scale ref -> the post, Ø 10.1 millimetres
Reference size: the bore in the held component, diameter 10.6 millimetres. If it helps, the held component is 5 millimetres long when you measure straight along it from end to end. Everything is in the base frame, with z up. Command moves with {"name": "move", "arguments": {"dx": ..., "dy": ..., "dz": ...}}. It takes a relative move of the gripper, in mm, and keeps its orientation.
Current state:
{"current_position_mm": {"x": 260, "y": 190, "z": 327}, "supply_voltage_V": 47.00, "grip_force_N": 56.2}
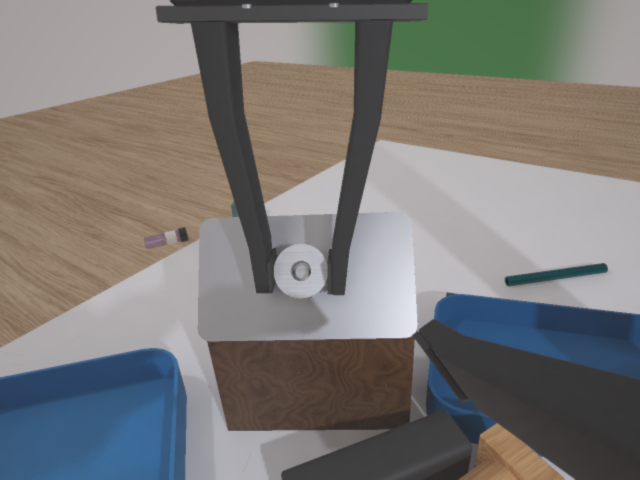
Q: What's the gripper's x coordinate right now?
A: 260 mm
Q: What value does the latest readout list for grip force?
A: 56.2 N
